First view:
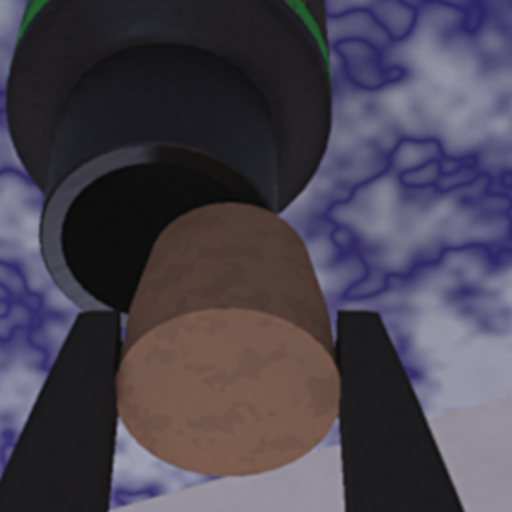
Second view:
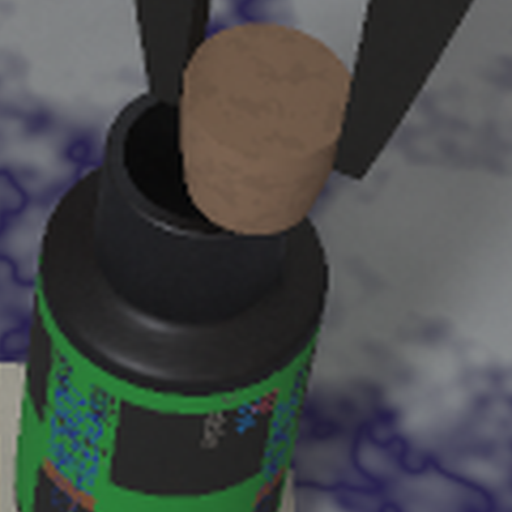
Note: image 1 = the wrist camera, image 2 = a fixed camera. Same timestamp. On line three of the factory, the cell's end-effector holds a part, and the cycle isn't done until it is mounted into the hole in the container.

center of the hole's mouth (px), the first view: (158, 244)
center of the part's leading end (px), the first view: (230, 269)
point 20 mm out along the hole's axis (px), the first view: (150, 342)
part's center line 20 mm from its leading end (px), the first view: (228, 370)
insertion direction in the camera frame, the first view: [0.00, -0.61, 0.79]
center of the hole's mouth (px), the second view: (202, 156)
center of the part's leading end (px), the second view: (251, 180)
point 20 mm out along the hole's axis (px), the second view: (214, 84)
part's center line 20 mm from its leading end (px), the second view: (265, 108)
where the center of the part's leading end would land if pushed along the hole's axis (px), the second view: (250, 189)
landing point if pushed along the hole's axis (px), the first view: (230, 258)

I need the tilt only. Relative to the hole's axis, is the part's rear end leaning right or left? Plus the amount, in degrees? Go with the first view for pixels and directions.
0 deg

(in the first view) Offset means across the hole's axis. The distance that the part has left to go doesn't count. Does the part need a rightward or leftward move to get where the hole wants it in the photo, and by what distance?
Leftward, 9.5 mm

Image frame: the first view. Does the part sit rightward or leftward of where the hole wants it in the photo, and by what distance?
Rightward, 9.5 mm

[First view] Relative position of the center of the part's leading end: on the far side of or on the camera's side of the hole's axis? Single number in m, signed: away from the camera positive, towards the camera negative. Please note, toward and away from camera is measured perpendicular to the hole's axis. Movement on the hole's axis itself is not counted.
0.0018

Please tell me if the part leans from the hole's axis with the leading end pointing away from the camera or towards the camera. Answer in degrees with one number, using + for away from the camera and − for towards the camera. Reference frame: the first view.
0

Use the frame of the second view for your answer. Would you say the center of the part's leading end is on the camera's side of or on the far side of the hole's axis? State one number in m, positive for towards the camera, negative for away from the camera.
0.0047

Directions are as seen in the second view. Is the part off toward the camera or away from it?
toward
